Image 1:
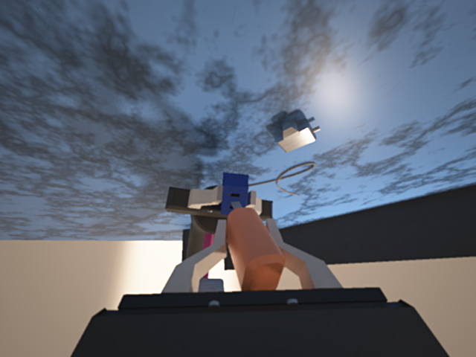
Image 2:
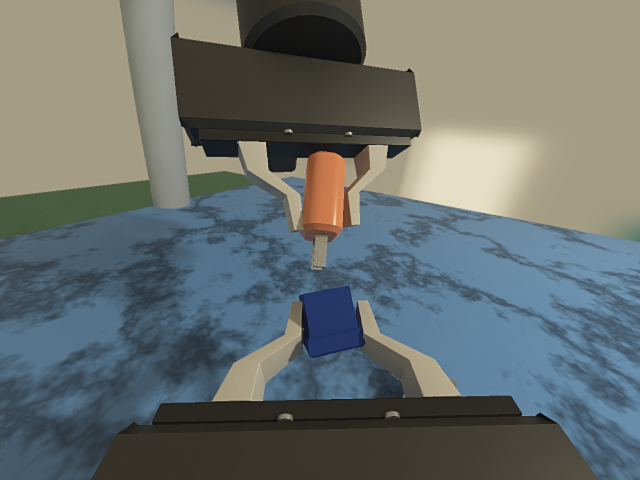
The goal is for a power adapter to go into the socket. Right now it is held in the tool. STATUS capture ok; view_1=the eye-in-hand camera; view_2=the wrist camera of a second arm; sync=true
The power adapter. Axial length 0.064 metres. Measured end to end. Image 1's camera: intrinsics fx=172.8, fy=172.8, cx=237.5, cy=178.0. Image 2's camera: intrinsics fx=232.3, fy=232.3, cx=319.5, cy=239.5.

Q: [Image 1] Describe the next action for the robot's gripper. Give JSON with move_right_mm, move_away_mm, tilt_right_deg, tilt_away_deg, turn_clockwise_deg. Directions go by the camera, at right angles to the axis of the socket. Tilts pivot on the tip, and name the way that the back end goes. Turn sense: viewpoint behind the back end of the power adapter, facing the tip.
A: {"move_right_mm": -0.1, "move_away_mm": 0.0, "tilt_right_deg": -14, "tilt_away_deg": -2, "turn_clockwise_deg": -1}

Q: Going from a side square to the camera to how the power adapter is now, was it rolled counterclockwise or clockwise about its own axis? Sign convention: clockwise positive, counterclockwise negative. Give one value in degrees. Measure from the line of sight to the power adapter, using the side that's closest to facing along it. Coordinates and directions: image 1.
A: 26.1

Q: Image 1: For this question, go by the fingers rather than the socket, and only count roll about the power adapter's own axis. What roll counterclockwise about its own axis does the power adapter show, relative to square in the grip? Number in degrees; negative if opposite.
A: -8.5

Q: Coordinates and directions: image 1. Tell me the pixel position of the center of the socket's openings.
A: (234, 201)

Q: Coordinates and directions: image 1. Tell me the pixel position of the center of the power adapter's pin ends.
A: (234, 208)

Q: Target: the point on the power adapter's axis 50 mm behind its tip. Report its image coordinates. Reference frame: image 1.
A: (255, 258)

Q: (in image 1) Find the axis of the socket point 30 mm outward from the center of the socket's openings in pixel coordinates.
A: (234, 222)

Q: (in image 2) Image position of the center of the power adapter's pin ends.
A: (317, 269)

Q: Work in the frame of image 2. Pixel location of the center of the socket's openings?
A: (321, 291)

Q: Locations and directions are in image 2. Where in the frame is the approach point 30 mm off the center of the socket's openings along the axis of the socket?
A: (311, 236)

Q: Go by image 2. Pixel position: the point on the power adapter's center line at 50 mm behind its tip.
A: (323, 185)

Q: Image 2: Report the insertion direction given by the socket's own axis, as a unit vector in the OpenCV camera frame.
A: [0.18, 0.96, -0.23]

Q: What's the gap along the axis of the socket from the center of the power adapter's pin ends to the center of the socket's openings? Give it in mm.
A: 12 mm

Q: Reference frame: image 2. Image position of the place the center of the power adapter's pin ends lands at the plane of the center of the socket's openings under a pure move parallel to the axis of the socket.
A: (321, 291)

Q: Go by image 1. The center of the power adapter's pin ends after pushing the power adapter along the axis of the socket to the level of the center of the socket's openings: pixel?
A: (234, 201)
